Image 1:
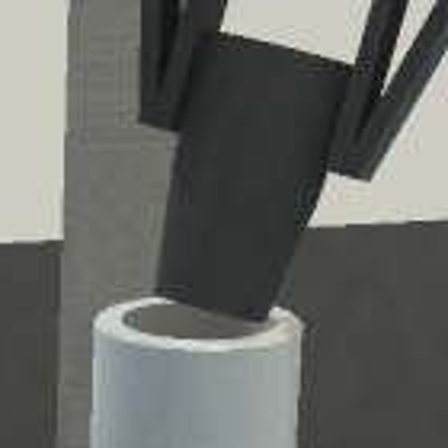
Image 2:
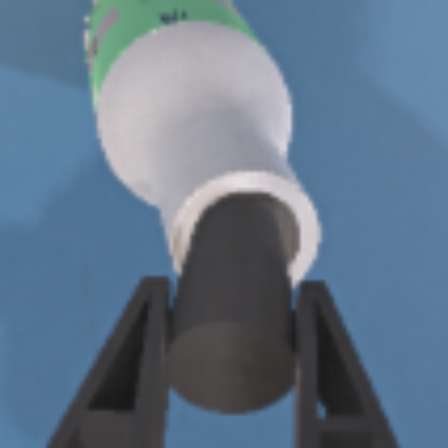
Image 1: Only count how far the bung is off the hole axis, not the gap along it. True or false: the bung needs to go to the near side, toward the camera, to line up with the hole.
False

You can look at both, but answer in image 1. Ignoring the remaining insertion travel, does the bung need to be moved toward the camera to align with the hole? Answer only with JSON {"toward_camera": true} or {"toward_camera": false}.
{"toward_camera": false}

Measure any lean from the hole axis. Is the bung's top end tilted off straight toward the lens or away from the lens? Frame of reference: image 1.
Away from the lens, 12 degrees.

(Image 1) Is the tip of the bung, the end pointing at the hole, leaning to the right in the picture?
No

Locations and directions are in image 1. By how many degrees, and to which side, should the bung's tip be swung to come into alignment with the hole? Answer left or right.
13 degrees, right

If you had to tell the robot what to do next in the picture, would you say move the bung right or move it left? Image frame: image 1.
I'd say move it left.
